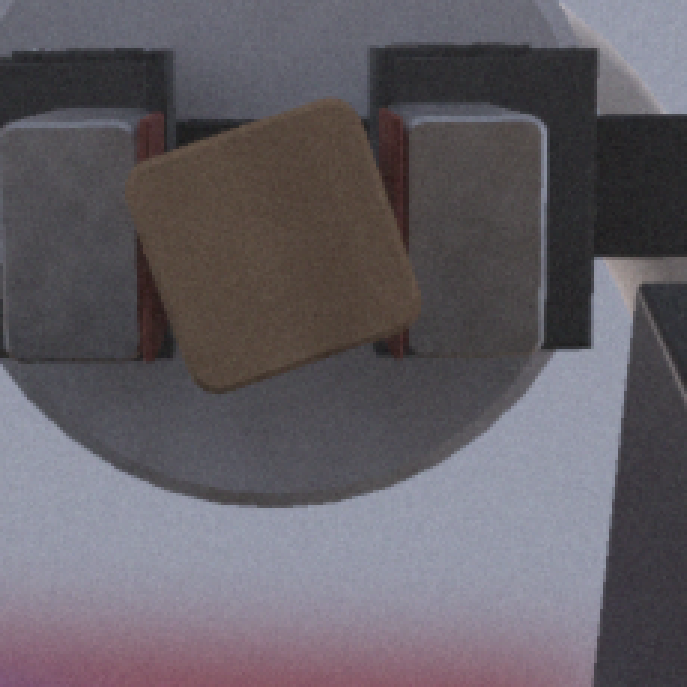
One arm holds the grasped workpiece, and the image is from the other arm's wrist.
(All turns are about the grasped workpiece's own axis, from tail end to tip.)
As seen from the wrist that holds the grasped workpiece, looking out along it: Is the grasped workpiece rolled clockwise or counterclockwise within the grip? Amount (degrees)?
19° clockwise

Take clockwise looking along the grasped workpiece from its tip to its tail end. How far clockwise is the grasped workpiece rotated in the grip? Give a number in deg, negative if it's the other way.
-19
